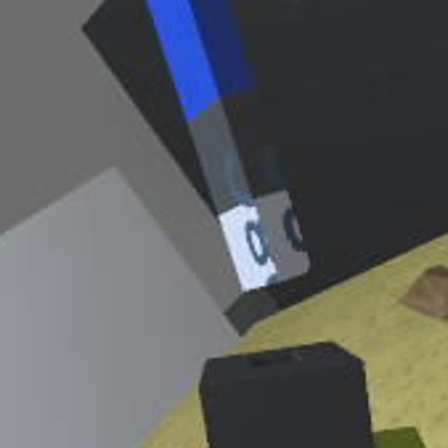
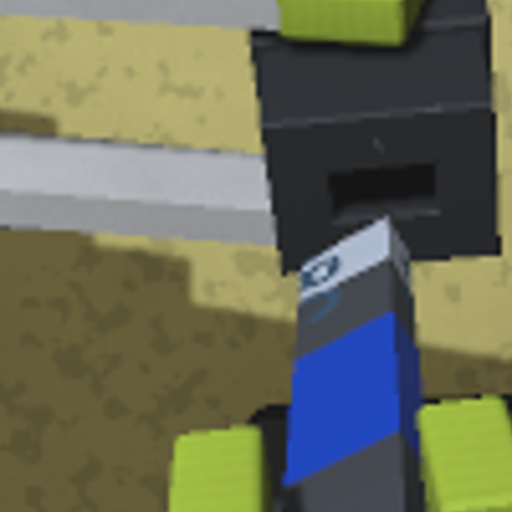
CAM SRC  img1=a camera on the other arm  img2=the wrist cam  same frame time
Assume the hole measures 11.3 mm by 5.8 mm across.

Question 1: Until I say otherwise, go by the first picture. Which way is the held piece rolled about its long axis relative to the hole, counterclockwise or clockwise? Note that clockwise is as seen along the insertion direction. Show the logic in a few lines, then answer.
Across its leading end, its midline runs from [260, 286] to [292, 275]
Matched to the hole, that would run from [258, 287] to [294, 275]
So it's rolled about 25° counterclockwise
=> counterclockwise
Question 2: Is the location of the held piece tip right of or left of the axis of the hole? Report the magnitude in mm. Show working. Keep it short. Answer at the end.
Leading end at [276, 281], hole at [274, 358]
Gap along the axis ≈ 10.0 mm
Pushed straight in, it lands at [287, 359]
Its miss has a component of 13.0 px right
Scale that way ≈ 7.71 px/mm
Offset = 13.0 / 7.71 = 1.7 mm
=> right, 1.7 mm
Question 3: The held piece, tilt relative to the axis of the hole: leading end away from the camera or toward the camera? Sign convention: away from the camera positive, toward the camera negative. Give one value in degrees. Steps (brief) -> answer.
If it were straight, the held piece would be seen about 89° from end-on
It's seen about 88° from end-on
Its rear end leans 89 - 88 = 1° toward the camera, so its leading end points away from the camera
=> +1
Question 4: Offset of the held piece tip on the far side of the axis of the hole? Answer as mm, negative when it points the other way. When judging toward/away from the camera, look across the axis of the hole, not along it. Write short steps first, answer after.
The first picture: leading end at [276, 281], hole at [274, 358]
The second picture: leading end at [355, 258], hole at [384, 193]
Let g be the gap along the axis, d the offset away from the first picture's camera, and s the offset to the right in the first picture
s ≈ 1.7 mm
In the first picture it looks 9.6 mm out along the axis: 0.99 g + 0.12 d = 9.6
In the second picture it looks -3.6 mm across the axis (right is positive): 1.0 d - 0.05 s = -3.6
Solving: g = 10.1 mm, d = -3.5 mm
=> -3.5
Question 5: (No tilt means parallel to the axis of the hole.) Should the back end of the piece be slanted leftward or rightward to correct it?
It should be slanted rightward.
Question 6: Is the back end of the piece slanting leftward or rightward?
It slants leftward.
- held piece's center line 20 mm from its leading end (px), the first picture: [225, 122]
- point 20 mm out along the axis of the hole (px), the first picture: [252, 204]
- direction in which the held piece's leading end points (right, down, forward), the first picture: [0.31, 0.94, 0.17]
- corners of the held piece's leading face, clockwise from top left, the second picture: [301, 263], [387, 217], [409, 254], [324, 299]
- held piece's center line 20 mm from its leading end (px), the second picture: [356, 346]
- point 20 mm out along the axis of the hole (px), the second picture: [393, 298]
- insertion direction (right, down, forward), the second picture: [-0.03, -0.58, 0.82]
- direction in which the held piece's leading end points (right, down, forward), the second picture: [0.00, -0.43, 0.90]
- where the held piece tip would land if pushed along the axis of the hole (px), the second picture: [352, 208]
